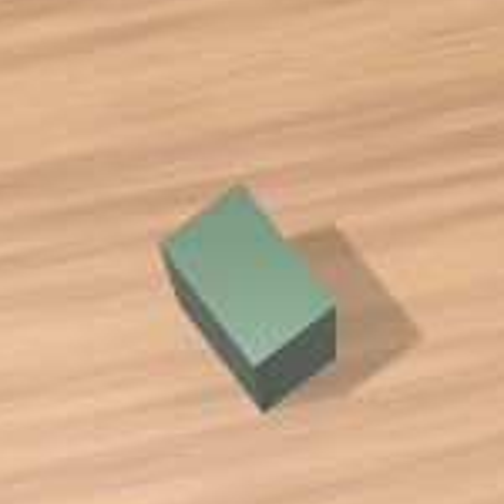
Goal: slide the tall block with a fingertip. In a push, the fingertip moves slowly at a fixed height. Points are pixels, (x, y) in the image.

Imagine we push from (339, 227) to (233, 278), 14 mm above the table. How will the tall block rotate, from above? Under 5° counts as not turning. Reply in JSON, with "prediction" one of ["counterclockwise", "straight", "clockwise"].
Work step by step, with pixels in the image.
In the image, it goes mostly left.
The center of mass is at (252, 304). Projected to the push's height, it's at (255, 319).
The push's line passes above the center of mass.
Pushing left, above the center of mass, turns it counterclockwise.
Answer: {"prediction": "counterclockwise"}
